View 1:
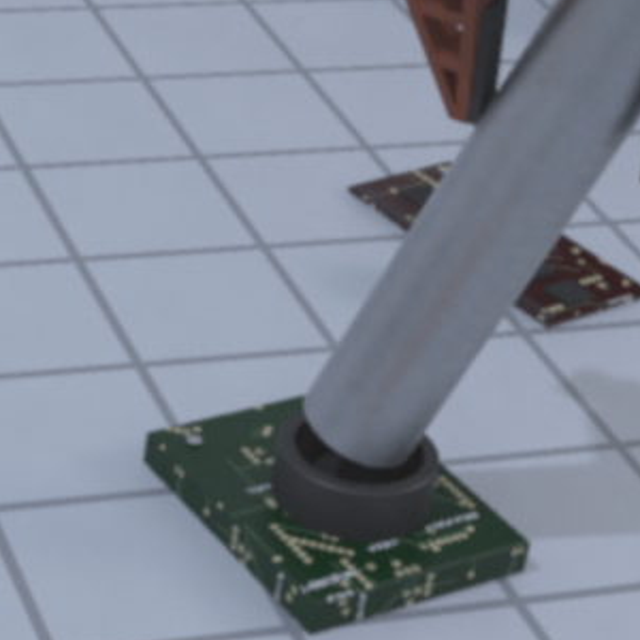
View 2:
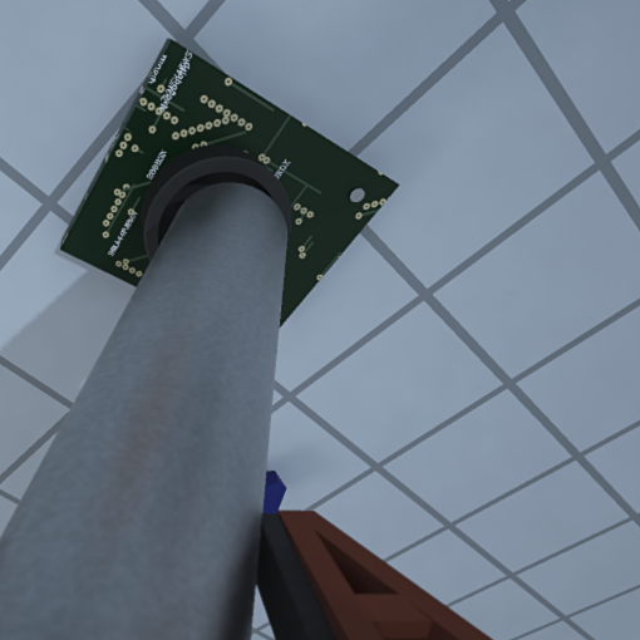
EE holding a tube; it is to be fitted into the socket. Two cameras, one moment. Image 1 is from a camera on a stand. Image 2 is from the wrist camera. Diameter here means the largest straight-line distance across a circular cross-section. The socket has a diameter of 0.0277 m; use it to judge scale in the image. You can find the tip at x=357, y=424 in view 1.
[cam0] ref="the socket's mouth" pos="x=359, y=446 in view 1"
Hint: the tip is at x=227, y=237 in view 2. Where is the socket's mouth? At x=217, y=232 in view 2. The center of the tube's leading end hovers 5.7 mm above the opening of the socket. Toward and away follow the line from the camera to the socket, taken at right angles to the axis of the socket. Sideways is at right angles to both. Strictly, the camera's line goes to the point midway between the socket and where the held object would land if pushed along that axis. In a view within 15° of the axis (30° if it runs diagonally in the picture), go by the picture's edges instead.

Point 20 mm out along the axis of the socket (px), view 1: x=374, y=366
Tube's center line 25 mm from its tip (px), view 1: x=414, y=337
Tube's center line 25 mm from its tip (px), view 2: x=210, y=293
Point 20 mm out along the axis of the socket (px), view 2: x=237, y=268
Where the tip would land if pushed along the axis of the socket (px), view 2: x=222, y=228
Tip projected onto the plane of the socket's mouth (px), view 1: x=353, y=447
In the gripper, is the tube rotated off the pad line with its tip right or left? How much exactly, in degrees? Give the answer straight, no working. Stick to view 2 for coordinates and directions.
19 degrees right
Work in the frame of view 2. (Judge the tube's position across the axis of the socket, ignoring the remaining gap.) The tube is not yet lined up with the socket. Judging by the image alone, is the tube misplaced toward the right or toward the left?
Toward the right
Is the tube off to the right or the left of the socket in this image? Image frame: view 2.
The right
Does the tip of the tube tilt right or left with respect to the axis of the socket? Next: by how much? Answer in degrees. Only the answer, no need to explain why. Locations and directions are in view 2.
18 degrees right
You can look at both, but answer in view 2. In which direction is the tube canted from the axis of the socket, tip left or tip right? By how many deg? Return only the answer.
18 degrees right
